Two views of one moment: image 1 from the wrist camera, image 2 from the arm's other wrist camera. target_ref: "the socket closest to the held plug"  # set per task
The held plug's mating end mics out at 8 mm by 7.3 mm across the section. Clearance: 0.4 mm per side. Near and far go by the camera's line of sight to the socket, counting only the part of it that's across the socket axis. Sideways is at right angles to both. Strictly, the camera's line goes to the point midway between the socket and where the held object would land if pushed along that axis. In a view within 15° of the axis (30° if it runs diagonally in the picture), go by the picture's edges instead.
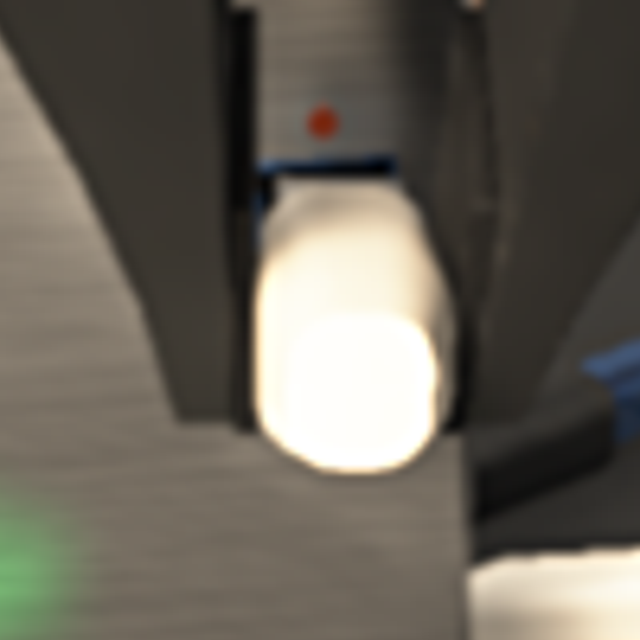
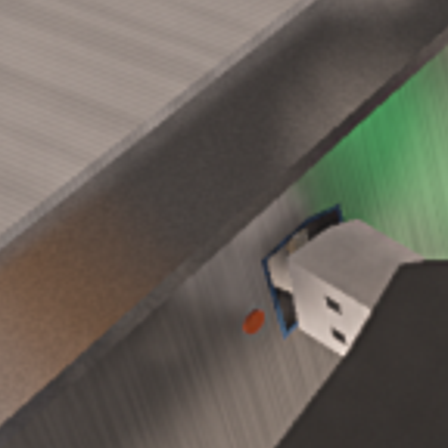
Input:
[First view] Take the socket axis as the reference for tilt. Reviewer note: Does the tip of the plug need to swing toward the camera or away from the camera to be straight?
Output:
The tip needs to swing 8° toward the camera.

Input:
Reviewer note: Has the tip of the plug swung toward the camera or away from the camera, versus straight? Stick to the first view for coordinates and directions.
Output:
The tip has swung 8° away from the camera.
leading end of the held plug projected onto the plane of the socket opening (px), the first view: [336, 223]
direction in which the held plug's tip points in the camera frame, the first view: [0.01, -0.48, 0.88]
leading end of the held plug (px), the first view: [337, 233]
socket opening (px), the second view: [310, 264]
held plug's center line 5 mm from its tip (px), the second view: [365, 290]
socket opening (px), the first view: [326, 224]
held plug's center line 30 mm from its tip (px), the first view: [354, 355]
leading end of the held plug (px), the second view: [325, 266]
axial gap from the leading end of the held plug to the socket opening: 1.9 mm

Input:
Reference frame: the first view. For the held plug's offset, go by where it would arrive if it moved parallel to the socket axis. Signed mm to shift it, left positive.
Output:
0.6 mm

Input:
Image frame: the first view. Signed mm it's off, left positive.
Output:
-0.6 mm
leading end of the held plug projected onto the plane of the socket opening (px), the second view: [308, 259]
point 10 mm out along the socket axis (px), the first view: [331, 277]

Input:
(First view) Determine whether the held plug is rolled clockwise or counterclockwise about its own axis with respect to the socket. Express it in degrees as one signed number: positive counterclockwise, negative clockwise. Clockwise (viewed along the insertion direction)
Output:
-4

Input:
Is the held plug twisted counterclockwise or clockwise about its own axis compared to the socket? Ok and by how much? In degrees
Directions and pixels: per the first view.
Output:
clockwise, 4°
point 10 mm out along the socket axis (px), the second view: [400, 302]
